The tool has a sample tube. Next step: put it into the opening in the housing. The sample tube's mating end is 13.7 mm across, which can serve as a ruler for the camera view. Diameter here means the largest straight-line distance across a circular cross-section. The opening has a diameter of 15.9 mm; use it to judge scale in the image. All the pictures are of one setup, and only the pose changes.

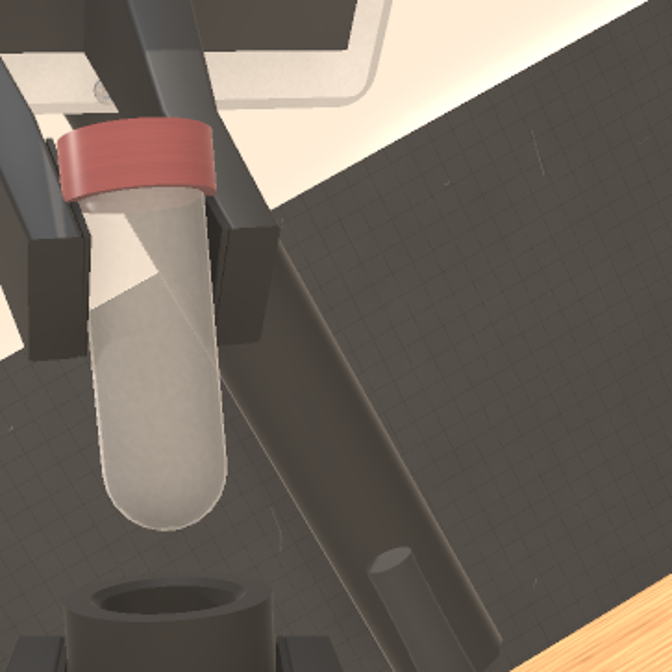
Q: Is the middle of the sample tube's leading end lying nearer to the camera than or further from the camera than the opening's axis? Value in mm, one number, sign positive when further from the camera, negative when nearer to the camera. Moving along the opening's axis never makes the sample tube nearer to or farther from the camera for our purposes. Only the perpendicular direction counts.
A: -2.8
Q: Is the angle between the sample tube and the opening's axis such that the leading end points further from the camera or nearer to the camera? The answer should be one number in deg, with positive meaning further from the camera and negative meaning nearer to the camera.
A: -1
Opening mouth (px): (167, 594)
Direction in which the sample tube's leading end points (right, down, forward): [0.09, 0.99, 0.11]

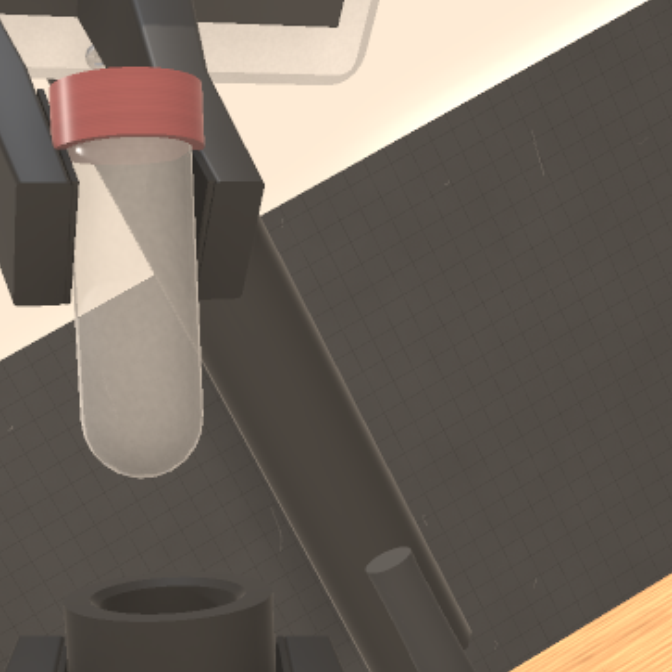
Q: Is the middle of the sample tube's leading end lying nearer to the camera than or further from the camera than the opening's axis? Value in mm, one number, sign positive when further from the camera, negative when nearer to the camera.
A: 0.1
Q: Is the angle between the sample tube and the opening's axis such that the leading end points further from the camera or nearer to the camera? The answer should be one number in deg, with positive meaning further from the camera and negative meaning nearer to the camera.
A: 0
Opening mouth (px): (167, 594)
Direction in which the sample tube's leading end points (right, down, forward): [0.05, 0.99, 0.12]

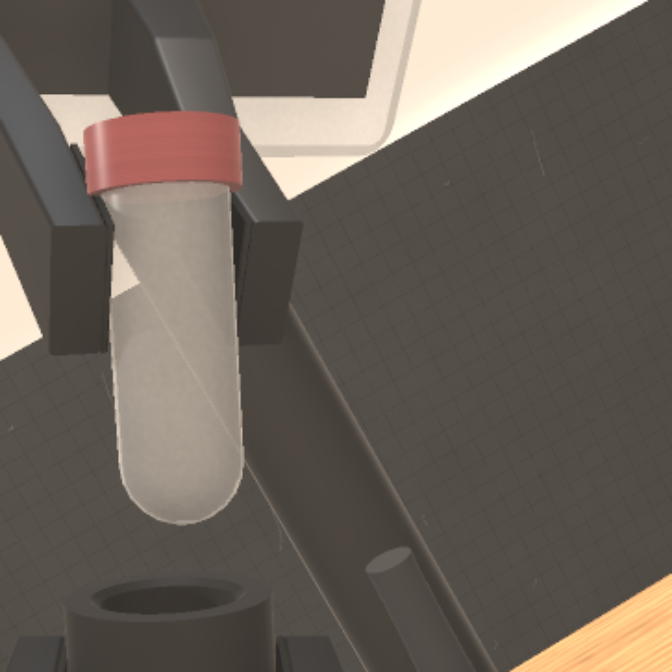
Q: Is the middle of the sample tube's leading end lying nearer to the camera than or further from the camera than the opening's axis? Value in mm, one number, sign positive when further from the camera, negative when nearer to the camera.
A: -2.2
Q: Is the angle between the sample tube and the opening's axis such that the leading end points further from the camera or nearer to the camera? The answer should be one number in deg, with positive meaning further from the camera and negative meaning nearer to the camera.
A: 1
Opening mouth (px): (167, 594)
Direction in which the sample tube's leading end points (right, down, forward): [0.06, 0.99, 0.14]

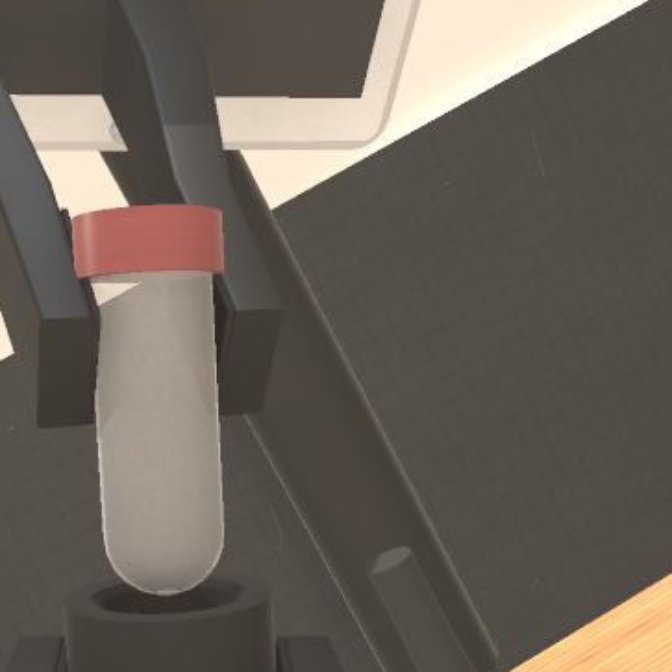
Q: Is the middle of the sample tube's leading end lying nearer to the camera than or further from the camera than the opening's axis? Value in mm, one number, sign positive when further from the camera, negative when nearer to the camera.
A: 0.3
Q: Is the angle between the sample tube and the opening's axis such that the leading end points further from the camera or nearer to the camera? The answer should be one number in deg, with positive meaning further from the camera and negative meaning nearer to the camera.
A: 0
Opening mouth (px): (167, 594)
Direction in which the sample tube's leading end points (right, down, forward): [0.05, 0.99, 0.12]

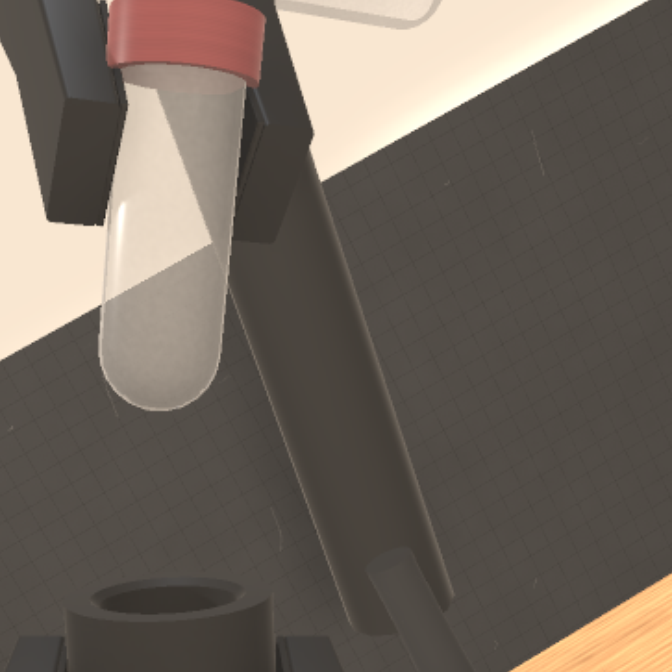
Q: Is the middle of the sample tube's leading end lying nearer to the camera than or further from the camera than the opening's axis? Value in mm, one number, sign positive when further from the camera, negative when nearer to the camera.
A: 1.8
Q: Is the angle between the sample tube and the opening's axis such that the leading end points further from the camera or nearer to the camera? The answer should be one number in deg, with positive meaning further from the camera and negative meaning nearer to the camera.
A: 5
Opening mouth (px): (167, 594)
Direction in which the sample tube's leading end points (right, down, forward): [-0.09, 0.98, 0.20]

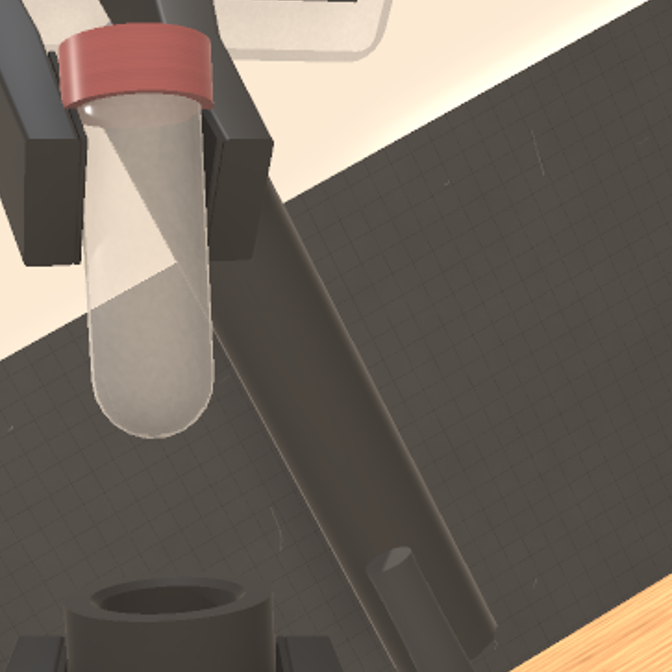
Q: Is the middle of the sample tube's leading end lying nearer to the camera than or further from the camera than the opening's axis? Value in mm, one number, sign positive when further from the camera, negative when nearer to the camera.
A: 0.7
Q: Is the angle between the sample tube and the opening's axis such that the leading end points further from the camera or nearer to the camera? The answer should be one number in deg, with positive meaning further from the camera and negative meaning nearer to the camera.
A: 0
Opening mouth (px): (167, 594)
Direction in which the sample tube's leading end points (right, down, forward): [0.05, 0.99, 0.12]
